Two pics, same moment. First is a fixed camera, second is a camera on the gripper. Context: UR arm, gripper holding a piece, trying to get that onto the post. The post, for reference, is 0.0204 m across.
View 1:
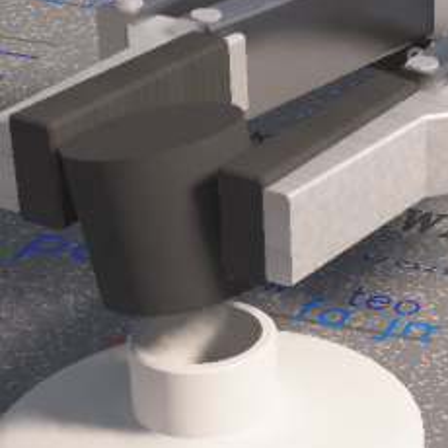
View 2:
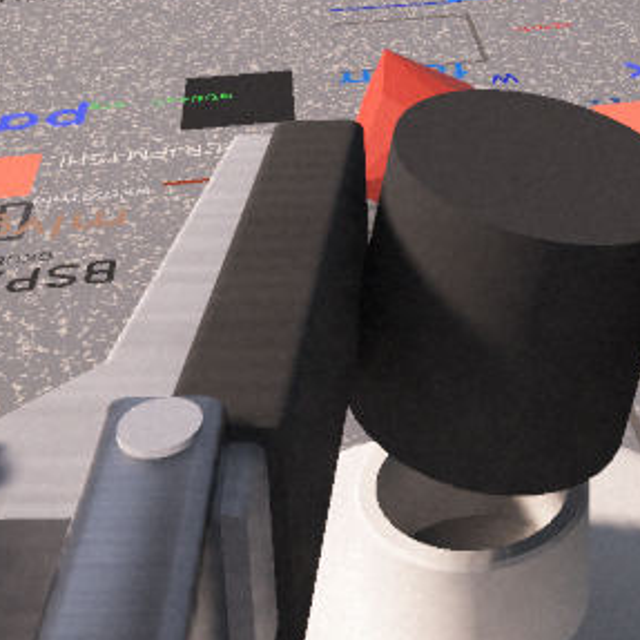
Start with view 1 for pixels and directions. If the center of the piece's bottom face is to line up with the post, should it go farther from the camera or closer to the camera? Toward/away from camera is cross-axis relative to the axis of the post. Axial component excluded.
Closer
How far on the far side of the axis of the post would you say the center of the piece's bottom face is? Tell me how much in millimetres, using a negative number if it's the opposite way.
0.6
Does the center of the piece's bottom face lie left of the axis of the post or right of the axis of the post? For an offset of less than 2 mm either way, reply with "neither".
neither
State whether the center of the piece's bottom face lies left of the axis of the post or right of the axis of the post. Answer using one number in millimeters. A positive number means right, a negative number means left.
-1.0
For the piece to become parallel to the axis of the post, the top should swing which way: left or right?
Right
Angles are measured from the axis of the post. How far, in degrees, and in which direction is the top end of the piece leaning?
10° to the left
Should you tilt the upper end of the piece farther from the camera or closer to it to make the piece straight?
closer
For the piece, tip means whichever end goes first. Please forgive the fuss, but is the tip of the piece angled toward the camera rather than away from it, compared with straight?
Yes
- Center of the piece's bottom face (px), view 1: [191, 280]
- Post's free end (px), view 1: [202, 333]
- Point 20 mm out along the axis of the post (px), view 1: [194, 208]
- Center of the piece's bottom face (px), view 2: [484, 394]
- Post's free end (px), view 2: [472, 480]
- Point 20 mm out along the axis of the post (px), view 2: [468, 275]
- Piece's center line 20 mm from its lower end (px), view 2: [535, 188]
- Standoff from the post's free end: 8.5 mm
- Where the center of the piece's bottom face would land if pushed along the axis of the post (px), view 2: [485, 479]
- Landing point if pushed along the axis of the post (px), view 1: [195, 331]
